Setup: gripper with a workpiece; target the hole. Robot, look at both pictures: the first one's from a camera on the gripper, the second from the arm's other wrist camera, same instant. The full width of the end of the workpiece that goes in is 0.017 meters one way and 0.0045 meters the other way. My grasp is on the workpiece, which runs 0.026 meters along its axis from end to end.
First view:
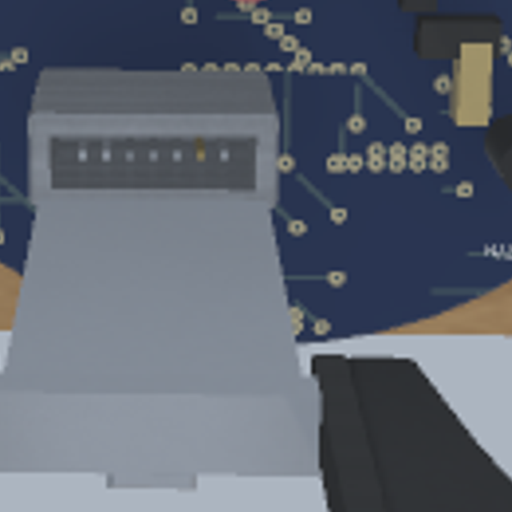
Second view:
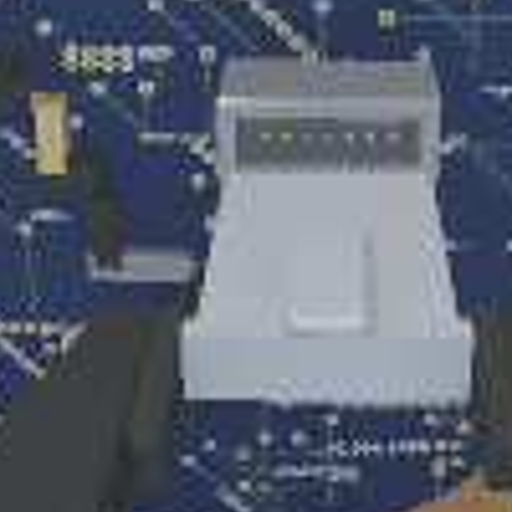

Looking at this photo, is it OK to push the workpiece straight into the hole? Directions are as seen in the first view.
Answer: Yes. It's lined up and straight, so slide it straight in.
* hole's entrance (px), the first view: (153, 162)
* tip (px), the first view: (152, 225)
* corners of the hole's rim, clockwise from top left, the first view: (49, 135), (257, 136), (256, 190), (50, 188)
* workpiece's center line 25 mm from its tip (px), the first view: (152, 422)
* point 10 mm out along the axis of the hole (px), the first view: (153, 215)
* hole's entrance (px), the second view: (328, 142)
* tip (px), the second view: (328, 197)
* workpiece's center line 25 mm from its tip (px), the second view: (326, 360)
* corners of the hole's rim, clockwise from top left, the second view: (235, 118), (422, 118), (420, 166), (236, 165)
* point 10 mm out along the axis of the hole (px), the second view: (328, 188)
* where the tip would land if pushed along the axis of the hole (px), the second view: (328, 142)
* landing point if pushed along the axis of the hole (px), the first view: (153, 162)
